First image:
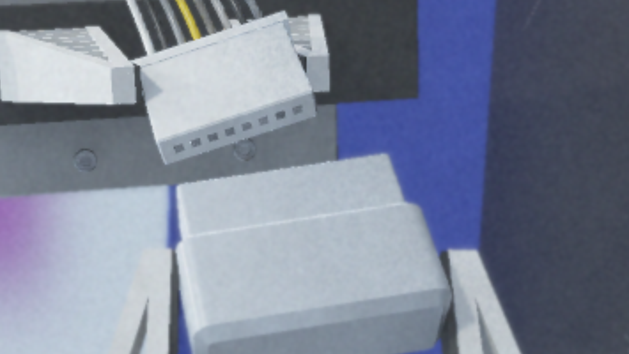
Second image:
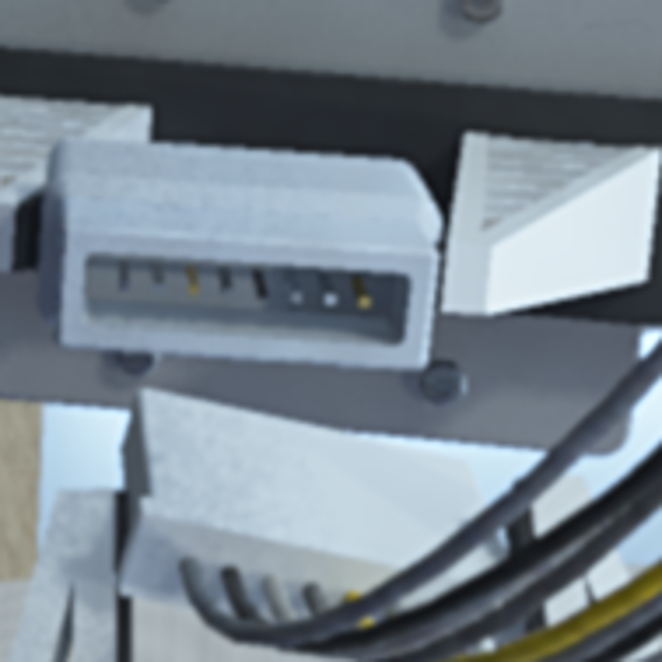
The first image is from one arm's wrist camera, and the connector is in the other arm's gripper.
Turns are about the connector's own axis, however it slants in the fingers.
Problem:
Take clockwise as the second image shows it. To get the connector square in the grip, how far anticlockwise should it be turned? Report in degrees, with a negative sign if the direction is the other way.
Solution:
16

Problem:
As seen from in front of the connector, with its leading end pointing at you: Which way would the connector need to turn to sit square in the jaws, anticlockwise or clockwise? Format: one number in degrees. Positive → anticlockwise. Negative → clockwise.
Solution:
-16
